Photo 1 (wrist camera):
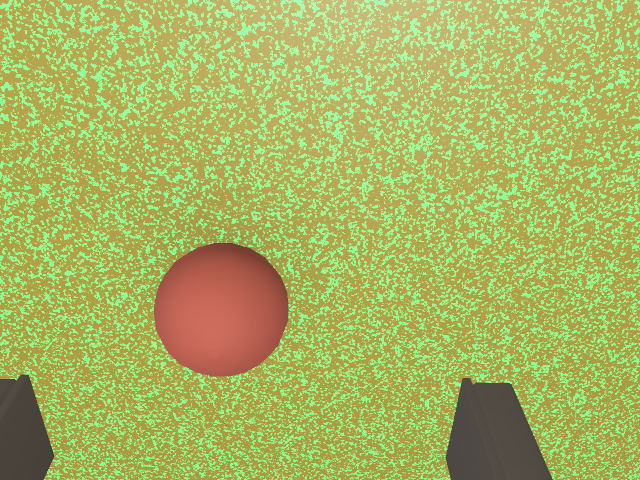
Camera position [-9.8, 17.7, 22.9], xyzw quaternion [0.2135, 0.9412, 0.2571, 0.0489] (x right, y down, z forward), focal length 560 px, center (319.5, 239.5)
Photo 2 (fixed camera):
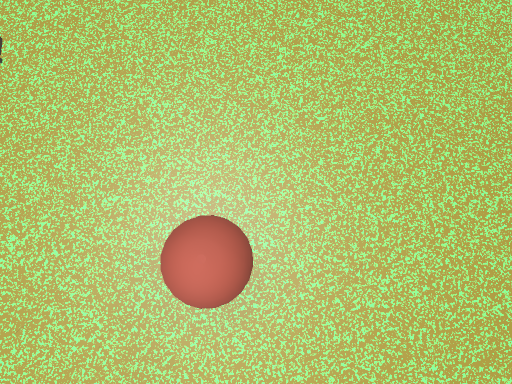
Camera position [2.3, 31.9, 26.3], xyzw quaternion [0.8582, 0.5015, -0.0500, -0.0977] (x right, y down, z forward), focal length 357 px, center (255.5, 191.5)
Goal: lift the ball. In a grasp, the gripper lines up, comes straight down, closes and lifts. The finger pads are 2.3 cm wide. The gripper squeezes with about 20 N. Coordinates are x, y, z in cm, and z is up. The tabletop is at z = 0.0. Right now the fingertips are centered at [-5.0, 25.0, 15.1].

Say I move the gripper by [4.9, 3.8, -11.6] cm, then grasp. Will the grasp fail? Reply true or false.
false

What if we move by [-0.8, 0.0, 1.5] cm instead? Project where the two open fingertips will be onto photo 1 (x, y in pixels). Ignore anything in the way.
[44, 469] and [514, 471]

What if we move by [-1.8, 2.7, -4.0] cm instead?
[220, 342] and [512, 345]

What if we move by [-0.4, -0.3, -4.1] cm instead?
[113, 278] and [429, 282]

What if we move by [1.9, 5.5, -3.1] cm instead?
[156, 474] and [428, 475]

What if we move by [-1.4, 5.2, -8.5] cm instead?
[263, 313] and [482, 316]

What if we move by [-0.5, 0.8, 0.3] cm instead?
[84, 444] and [491, 445]
